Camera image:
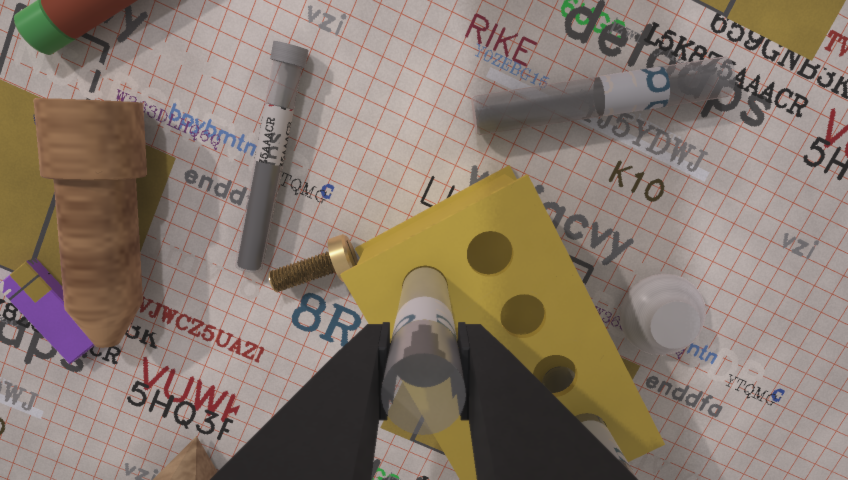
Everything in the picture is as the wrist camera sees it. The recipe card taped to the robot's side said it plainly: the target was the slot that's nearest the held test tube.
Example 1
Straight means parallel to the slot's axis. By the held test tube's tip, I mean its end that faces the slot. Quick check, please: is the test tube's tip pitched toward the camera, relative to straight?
No
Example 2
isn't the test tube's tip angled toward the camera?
no
